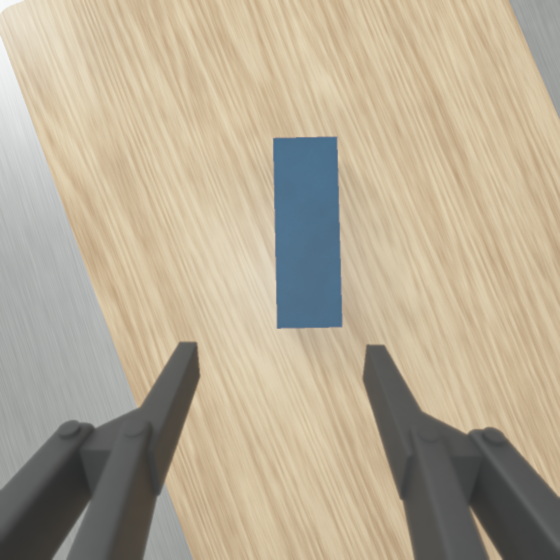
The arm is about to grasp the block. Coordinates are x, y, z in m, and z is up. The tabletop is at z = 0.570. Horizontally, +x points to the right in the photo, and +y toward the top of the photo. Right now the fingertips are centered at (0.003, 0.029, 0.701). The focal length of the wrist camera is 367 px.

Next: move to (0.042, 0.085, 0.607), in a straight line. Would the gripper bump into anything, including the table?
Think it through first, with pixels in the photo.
Path of the gripper's tip: (281, 361) to (345, 240)
Height above the table: 0.131 m to 0.037 m
Nothing is in the way.
Answer: No
